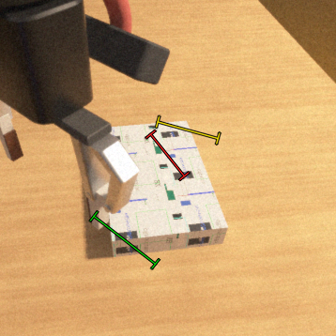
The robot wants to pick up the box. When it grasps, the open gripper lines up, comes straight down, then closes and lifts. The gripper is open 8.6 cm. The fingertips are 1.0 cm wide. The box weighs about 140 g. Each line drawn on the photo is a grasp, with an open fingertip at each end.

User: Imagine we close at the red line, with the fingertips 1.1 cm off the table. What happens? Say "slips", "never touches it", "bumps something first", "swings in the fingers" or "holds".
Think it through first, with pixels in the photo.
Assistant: Open fingertips: (150, 134) and (184, 176)
Way in: a finger hits the box at (189, 164).
Answer: bumps something first
